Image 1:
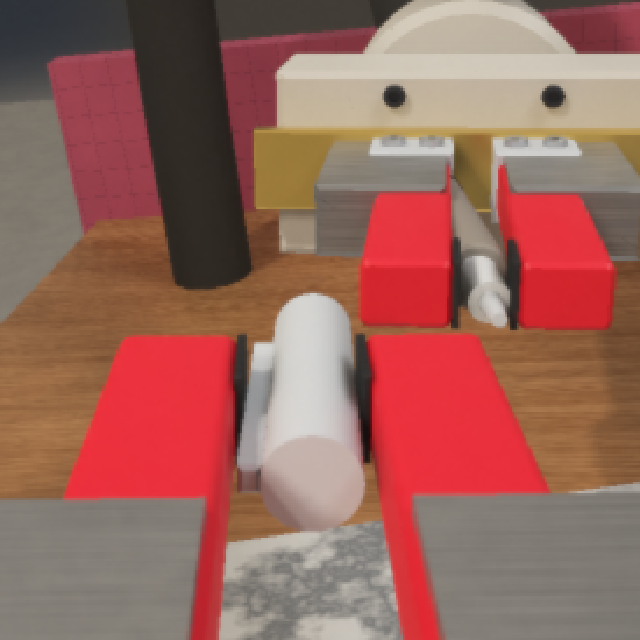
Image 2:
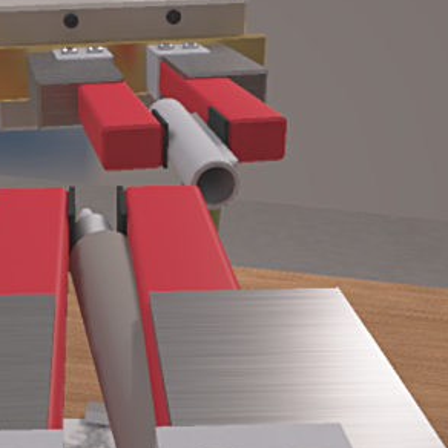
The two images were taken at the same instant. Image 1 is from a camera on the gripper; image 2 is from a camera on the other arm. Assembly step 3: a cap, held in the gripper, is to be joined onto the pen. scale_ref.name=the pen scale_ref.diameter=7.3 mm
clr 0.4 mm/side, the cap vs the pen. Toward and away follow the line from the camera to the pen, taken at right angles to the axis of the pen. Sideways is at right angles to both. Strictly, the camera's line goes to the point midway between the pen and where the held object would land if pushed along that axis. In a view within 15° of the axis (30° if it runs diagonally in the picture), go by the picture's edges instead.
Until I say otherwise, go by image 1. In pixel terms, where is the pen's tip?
(499, 320)

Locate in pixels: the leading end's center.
(312, 329)

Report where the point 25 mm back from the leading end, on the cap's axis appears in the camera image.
(312, 392)

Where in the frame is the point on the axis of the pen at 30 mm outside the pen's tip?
(540, 397)

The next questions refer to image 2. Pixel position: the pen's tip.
(85, 214)

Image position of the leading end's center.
(215, 185)

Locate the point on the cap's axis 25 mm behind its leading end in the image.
(188, 148)

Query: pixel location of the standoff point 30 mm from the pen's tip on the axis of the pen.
(68, 166)

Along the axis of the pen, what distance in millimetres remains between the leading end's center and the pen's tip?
7 mm

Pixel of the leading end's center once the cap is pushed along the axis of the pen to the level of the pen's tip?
(226, 197)

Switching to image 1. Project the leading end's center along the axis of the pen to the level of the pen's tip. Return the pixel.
(311, 313)

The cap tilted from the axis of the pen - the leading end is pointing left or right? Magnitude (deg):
1 degree right

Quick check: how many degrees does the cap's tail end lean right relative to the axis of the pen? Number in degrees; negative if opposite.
-1

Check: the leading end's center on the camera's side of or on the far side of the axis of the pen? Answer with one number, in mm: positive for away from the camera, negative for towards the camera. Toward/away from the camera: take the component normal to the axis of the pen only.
-9

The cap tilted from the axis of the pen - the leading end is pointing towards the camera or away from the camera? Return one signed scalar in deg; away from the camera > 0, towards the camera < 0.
2

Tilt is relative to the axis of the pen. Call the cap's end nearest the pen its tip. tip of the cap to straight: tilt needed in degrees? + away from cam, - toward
-2°

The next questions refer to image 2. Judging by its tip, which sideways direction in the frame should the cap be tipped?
Right

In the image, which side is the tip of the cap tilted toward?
Left
